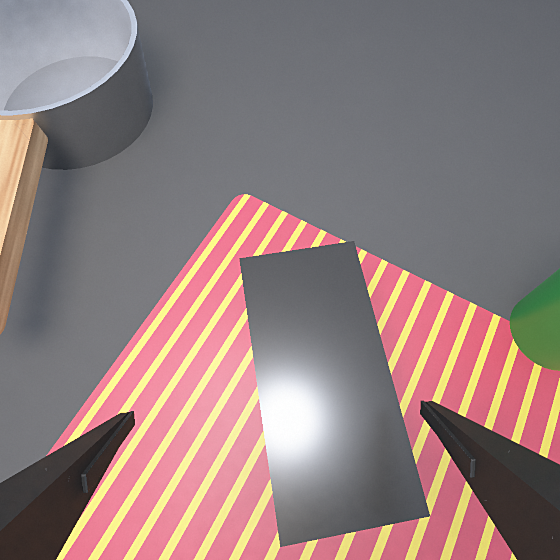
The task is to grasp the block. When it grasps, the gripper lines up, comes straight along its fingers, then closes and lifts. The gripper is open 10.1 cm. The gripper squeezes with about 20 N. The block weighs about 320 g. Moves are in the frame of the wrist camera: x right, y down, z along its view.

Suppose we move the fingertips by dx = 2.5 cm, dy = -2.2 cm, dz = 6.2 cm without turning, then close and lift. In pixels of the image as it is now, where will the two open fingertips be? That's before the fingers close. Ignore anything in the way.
(229, 330) and (422, 323)

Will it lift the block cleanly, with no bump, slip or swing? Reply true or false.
true

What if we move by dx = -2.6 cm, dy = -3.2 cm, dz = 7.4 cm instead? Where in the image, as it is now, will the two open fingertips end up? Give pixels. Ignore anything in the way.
(140, 310) and (322, 304)
